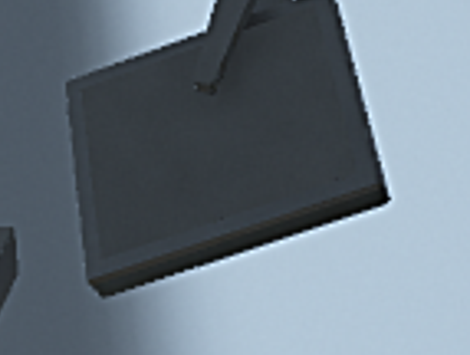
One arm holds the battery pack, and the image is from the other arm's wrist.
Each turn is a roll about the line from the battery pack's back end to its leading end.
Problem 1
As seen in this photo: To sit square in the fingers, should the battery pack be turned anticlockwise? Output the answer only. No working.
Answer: No

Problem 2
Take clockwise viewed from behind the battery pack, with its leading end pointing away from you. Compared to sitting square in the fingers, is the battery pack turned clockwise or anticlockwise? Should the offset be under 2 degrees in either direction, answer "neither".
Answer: Clockwise

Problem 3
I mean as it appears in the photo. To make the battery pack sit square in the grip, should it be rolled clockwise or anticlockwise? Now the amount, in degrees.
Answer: 13 degrees clockwise
